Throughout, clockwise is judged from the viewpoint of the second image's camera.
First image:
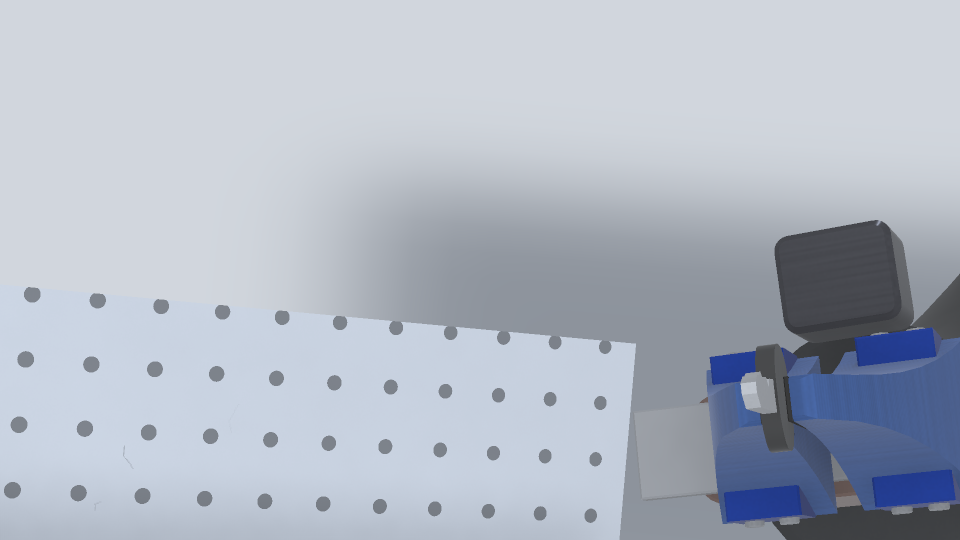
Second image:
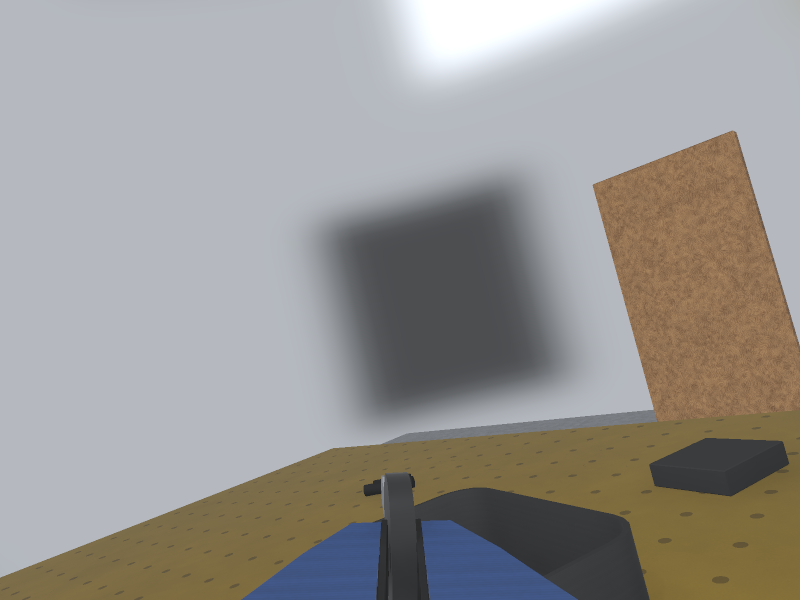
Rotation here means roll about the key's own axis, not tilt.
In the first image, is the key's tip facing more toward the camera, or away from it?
Toward
